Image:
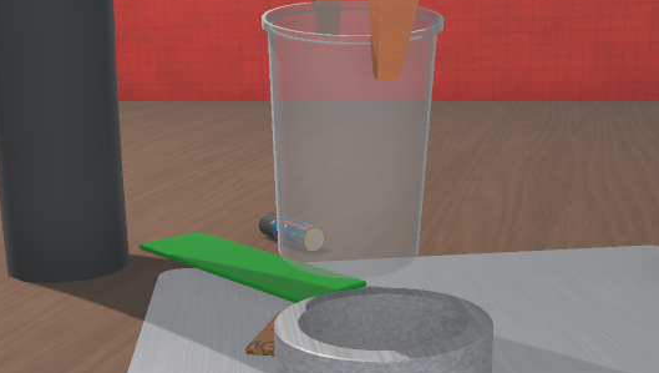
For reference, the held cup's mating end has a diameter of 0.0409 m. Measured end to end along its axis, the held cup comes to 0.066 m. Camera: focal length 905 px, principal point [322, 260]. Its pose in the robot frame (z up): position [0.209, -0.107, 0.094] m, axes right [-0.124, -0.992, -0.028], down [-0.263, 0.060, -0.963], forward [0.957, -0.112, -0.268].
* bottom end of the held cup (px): [348, 246]
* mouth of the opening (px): [382, 319]
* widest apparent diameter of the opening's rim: 170 px
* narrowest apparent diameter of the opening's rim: 56 px
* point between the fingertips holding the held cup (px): [354, 55]
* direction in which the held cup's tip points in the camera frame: [0.00, 0.90, 0.44]
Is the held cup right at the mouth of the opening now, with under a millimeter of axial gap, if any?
no
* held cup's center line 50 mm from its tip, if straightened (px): [344, 72]
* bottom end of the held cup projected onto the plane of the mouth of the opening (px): [349, 297]
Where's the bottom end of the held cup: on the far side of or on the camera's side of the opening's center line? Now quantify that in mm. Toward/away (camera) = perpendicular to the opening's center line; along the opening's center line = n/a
far side, 20.3 mm
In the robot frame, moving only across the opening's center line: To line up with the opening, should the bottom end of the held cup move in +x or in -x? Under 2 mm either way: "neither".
-x
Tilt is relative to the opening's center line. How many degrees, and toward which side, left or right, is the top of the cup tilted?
2 degrees, right
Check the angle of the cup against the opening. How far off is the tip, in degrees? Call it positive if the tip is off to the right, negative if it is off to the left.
-2°
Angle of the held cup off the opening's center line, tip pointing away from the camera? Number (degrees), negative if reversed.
10
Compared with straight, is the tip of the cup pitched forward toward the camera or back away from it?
The tip is pitched back away from the camera.
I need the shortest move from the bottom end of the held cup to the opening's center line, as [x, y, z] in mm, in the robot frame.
[-21.6, -5.9, 0.0]
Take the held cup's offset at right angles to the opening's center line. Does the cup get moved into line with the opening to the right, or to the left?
right
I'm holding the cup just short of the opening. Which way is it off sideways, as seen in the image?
Left.
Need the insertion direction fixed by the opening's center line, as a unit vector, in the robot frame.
[0.00, 0.00, -1.00]
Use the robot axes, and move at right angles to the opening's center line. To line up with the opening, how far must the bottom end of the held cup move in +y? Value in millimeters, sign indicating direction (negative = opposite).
-5.9
